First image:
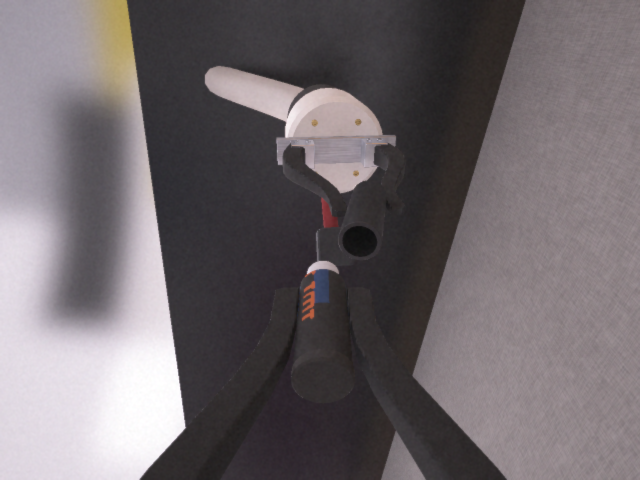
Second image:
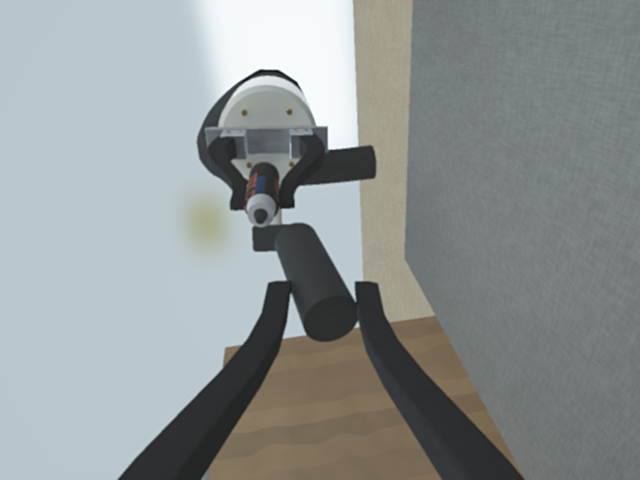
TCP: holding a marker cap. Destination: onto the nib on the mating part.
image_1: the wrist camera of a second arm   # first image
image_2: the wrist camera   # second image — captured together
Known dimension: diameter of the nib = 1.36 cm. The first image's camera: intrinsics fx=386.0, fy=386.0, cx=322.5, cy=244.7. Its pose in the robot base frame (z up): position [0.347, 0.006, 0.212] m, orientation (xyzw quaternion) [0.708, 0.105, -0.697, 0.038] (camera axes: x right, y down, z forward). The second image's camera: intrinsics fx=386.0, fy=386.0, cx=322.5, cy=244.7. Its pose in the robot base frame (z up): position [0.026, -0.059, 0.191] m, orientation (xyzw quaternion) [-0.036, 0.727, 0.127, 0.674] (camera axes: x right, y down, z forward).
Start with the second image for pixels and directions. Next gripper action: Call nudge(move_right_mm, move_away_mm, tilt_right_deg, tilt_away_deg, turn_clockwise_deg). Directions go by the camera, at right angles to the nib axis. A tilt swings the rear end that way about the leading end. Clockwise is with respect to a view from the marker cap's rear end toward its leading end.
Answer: nudge(-15.7, -3.4, -11, 0, 0)

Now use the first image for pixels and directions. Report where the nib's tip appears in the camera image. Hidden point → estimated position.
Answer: (323, 266)

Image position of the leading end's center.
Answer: (359, 241)

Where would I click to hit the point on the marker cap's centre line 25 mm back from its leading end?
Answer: (364, 217)

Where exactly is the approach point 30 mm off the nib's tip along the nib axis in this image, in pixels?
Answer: (323, 232)

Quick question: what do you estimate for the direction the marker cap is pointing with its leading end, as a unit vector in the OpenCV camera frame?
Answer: [-0.18, 0.48, -0.86]

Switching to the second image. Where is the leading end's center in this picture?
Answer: (296, 241)

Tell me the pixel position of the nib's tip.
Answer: (260, 220)

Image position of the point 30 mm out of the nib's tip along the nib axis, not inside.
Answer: (256, 255)

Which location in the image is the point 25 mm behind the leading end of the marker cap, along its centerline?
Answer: (311, 274)

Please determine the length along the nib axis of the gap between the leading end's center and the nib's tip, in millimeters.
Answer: 13.0

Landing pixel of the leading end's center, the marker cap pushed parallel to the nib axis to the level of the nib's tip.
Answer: (295, 227)

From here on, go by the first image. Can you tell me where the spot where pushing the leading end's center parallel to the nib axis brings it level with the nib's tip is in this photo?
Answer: (362, 257)
